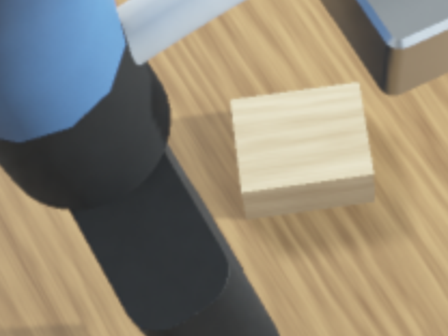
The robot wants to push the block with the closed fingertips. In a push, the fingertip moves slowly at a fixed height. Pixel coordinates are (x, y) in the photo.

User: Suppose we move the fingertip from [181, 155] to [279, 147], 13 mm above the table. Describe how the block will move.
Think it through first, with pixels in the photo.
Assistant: In the photo, it goes mostly right.
The center of mass is at [302, 150]. Projected to the push's height, it's at [302, 145].
The push's line passes through the center of mass.
Pushing right, through the center of mass, slides it with almost no turn.
Answer: It slides along with almost no turn.
